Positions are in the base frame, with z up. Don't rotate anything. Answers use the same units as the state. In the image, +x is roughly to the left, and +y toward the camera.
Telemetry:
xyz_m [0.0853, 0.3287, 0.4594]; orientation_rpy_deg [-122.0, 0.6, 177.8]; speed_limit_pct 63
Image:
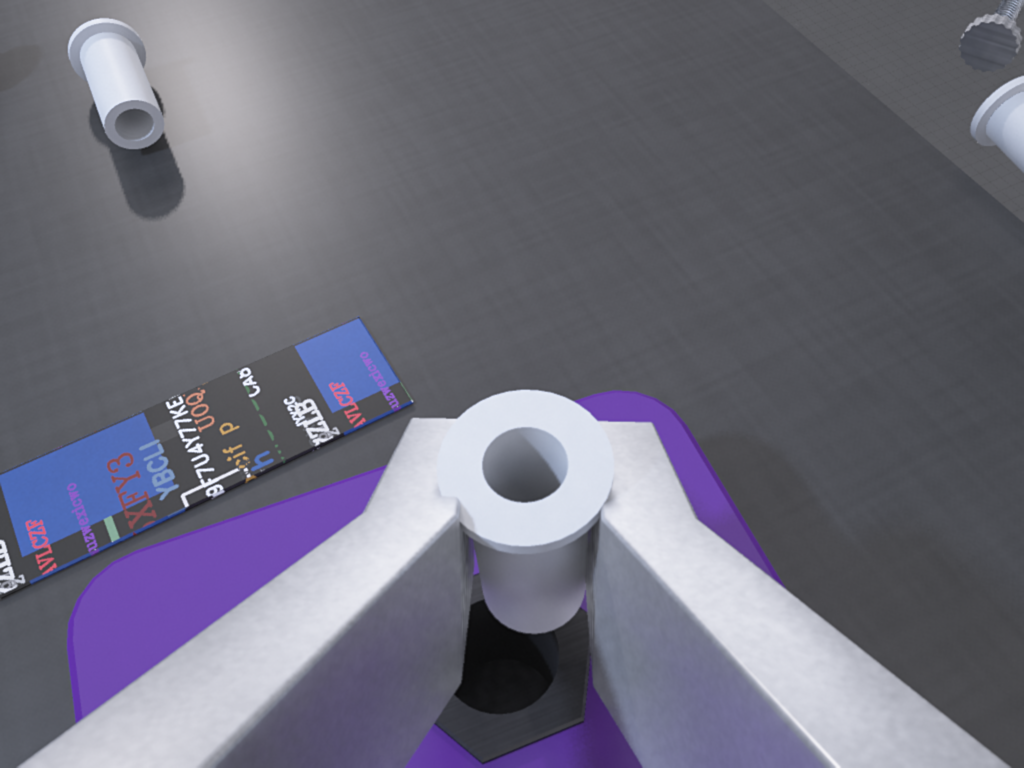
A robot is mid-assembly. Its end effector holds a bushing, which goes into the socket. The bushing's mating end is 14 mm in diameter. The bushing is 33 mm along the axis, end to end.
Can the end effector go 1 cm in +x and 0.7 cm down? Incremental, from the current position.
[0.0100, 0.0000, -0.0070]
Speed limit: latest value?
63%
